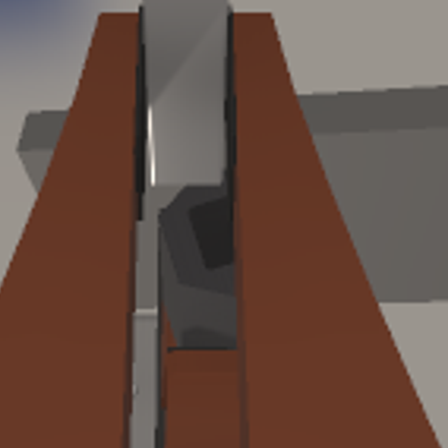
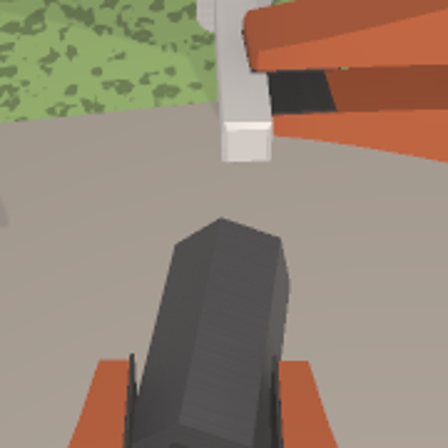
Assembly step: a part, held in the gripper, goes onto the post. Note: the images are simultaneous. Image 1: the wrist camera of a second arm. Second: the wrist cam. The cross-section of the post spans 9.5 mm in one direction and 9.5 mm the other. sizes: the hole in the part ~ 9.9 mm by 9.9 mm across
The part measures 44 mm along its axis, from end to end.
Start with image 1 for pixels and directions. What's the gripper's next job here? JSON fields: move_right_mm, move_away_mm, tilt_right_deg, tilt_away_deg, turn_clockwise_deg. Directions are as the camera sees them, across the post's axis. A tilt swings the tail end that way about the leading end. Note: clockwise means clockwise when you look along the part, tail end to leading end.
{"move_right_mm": -6.2, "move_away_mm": -3.8, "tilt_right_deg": 0, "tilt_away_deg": -10, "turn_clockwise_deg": -18}
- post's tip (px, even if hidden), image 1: [185, 157]
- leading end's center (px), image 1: [227, 229]
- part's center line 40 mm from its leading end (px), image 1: [222, 307]
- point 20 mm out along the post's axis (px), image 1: [185, 232]
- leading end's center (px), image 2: [233, 262]
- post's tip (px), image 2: [247, 145]
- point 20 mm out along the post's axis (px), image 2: [253, 213]
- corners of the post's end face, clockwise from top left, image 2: [226, 128], [269, 128], [267, 162], [225, 162]
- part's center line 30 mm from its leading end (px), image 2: [208, 395]
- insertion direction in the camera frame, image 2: [-0.01, -0.67, 0.74]
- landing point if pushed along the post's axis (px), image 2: [227, 172]
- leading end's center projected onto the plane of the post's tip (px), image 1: [232, 134]

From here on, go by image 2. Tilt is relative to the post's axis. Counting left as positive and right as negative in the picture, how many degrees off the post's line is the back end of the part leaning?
10°

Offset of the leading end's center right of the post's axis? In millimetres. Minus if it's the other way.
-4.1

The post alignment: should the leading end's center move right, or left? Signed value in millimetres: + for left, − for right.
-4.1
